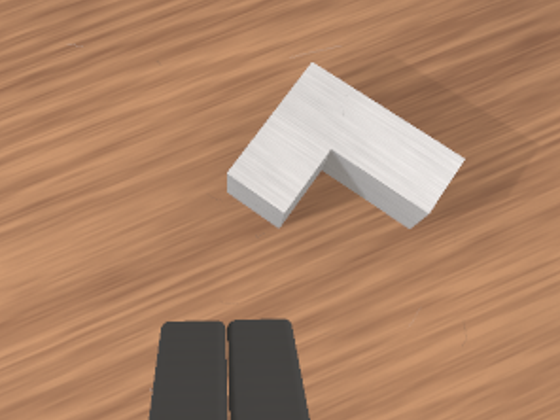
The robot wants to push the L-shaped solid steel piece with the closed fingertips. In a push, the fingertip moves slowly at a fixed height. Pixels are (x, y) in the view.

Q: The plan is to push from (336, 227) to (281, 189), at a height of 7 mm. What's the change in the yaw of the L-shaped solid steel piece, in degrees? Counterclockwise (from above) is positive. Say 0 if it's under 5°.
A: -22
